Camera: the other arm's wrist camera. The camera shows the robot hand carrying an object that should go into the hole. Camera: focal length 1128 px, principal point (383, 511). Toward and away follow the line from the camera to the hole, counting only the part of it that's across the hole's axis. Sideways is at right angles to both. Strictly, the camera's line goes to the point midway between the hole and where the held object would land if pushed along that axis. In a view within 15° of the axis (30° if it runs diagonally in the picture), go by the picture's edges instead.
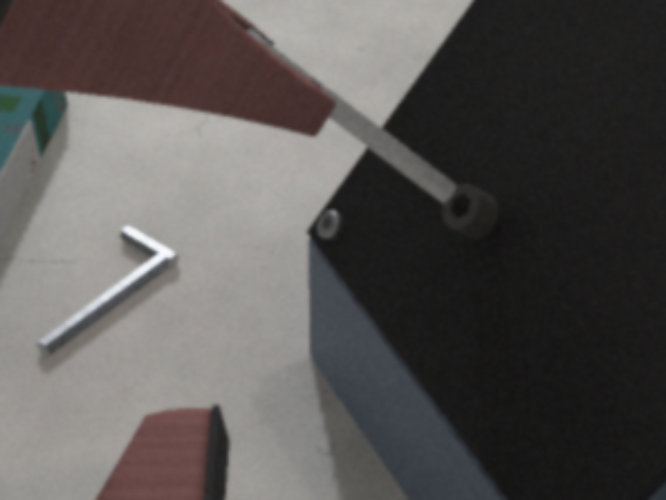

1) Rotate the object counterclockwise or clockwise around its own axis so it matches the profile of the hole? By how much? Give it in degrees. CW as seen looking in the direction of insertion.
Can't tell exactly from this view: probably between 16° clockwise and 15° counterclockwise. A closer look or another angle would help.

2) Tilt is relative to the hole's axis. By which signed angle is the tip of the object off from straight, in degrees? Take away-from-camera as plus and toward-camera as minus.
-32°

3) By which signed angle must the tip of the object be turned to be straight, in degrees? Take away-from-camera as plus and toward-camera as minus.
+32°

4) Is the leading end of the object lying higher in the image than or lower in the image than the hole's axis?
Higher
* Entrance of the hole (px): (460, 206)
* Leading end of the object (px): (450, 194)
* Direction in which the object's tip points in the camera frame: [0.80, 0.49, 0.36]
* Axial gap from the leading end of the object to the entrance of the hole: 3.4 mm
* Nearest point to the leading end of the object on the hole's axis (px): (449, 200)
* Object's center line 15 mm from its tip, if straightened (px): (397, 166)
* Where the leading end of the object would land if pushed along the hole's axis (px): (461, 200)
